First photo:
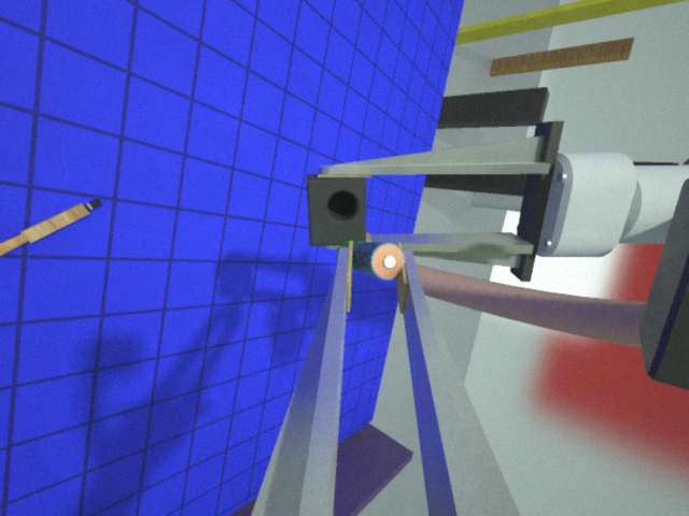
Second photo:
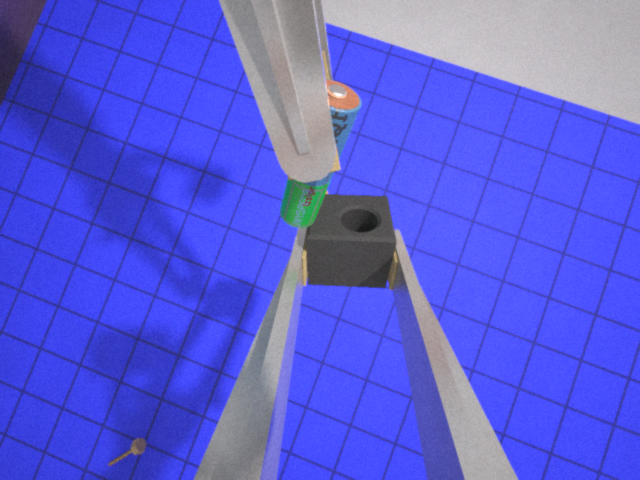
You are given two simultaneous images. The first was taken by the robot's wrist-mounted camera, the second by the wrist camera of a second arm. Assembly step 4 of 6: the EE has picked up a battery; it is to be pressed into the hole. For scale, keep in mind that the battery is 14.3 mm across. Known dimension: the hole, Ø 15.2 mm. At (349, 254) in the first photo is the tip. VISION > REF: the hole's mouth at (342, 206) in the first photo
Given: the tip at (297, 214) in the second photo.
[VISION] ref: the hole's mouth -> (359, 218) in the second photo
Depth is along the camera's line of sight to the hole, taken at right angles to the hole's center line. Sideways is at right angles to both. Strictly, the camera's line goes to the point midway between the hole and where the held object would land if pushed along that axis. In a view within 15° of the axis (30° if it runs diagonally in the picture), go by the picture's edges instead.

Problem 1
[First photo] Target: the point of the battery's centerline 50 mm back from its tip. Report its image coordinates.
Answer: (388, 261)
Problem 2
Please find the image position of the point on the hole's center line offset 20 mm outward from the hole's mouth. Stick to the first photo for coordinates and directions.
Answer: (347, 215)
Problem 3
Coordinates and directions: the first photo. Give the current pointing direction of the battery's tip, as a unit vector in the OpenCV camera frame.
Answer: [-0.28, -0.06, 0.96]
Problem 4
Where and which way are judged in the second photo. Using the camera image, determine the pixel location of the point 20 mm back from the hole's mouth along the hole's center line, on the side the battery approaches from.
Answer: (364, 174)
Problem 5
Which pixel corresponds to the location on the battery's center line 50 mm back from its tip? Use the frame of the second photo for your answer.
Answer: (336, 93)
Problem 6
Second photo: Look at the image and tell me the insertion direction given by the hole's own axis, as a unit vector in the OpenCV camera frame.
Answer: [0.00, 0.73, 0.68]
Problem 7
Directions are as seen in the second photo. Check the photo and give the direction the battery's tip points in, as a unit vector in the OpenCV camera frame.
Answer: [-0.26, 0.55, 0.79]
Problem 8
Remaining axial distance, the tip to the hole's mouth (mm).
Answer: 3 mm
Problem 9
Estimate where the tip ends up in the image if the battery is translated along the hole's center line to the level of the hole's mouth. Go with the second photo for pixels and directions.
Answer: (298, 220)
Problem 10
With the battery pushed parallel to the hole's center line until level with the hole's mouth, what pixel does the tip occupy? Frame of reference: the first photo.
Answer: (348, 252)
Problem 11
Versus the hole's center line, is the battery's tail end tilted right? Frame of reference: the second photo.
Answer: yes
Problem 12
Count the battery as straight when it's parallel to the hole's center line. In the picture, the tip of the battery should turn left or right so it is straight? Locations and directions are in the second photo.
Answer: right
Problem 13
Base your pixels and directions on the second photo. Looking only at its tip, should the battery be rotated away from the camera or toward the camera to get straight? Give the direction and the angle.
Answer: Toward the camera, 11°
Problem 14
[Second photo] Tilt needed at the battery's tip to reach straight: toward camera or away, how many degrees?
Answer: Toward, 11°
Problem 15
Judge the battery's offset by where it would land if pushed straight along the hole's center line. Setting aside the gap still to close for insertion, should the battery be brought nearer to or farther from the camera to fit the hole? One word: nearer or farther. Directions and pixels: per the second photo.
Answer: farther
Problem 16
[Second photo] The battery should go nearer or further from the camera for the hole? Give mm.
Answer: Further, 2 mm.
